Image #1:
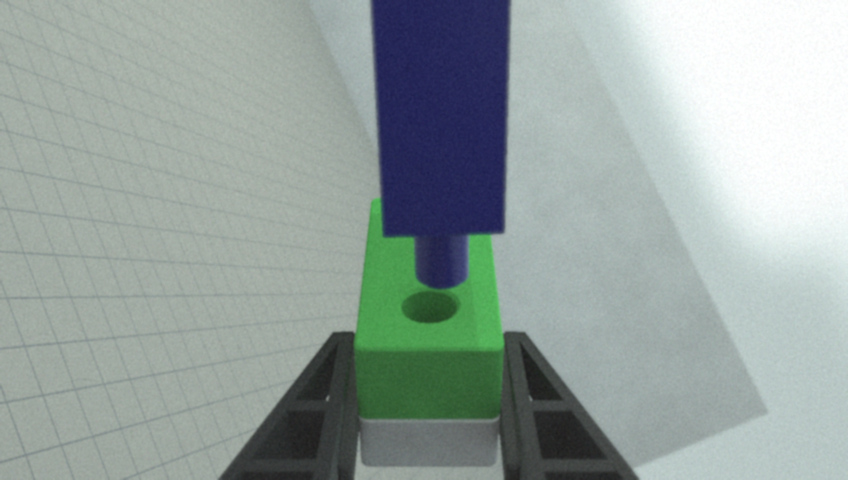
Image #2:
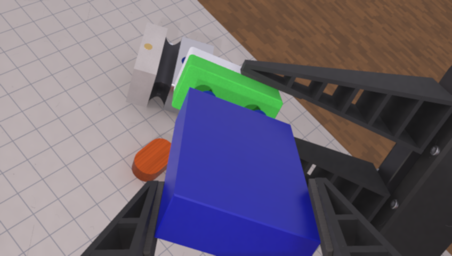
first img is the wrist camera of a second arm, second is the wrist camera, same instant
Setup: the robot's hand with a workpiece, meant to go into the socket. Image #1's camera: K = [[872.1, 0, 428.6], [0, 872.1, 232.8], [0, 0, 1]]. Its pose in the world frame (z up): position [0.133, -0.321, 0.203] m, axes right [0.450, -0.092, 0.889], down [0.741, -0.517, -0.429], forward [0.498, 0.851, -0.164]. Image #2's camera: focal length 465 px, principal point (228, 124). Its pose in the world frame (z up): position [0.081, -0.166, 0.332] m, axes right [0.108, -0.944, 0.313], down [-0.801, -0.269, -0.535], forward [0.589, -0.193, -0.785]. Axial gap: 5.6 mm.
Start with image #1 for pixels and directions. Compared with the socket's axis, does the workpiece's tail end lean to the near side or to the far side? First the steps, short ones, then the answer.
If it were straight, the workpiece would be seen about 58° from end-on
It's seen about 60° from end-on
Its tail end leans 60 - 58 = 2° to the far side, so its tip points to the near side
Answer: far side
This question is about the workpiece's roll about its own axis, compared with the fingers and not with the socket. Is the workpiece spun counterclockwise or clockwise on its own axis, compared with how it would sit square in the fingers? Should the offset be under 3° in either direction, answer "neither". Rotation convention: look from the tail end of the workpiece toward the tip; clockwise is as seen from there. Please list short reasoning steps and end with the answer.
Across its tip, its midline runs from (415, 238) to (463, 236)
Square in the fingers, that would run from (417, 243) to (460, 232)
So it's rolled about 24° clockwise
Answer: clockwise
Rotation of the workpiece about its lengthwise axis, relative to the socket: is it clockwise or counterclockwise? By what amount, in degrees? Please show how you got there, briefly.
Across its tip, its midline runs from (415, 238) to (463, 236)
Matched to the socket, that would run from (415, 237) to (463, 237)
So it's rolled about 2° counterclockwise
Answer: counterclockwise, 2°
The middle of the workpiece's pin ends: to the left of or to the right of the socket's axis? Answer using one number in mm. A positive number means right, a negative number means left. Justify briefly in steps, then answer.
Tip at (439, 237), socket at (429, 262)
Gap along the axis ≈ 5.6 mm
Pushed straight in, it lands at (438, 266)
Its miss has a component of 9.9 px right
Scale that way ≈ 6.12 px/mm
Offset = 9.9 / 6.12 = 1.6 mm
Answer: 1.6
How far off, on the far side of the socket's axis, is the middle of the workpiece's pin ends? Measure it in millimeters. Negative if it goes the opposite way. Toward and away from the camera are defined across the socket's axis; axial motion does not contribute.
-1.3
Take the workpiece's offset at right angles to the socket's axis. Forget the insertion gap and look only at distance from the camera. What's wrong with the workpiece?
Too close to the camera.
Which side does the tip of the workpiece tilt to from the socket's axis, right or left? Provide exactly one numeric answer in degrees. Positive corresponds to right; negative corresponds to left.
1
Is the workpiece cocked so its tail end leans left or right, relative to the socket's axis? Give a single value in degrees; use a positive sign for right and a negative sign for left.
-1
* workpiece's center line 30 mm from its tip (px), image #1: (436, 55)
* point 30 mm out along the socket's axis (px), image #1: (429, 90)
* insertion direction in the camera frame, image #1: [0.00, 0.85, 0.52]
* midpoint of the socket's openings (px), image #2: (227, 104)
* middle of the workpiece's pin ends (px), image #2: (232, 108)
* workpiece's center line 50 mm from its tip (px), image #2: (235, 176)
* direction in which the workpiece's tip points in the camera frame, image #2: [-0.01, -0.48, 0.88]
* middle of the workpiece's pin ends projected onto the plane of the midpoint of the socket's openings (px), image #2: (231, 102)
